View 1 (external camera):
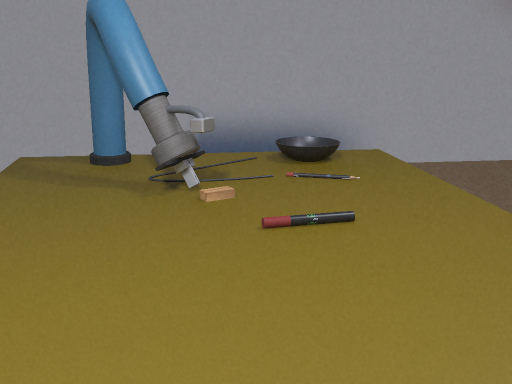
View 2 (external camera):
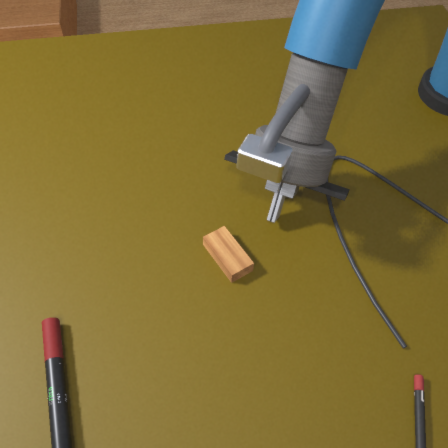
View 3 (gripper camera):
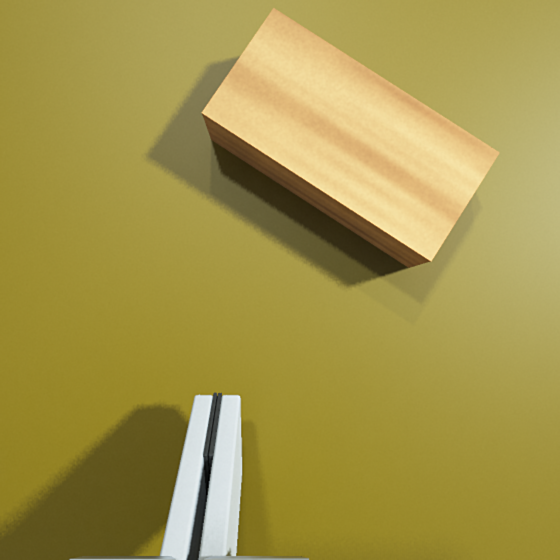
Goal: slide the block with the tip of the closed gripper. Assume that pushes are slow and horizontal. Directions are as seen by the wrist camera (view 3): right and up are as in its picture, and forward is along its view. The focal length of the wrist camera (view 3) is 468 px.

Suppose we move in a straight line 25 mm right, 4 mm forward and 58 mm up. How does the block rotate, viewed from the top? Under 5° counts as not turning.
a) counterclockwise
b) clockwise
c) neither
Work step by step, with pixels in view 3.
The push goes from [219, 432] to [338, 153].
In view 3, it goes mostly up.
The center of mass is at [345, 145].
The push's line passes through the center of mass.
Pushing up, through the center of mass, slides it with almost no turn.
Answer: c
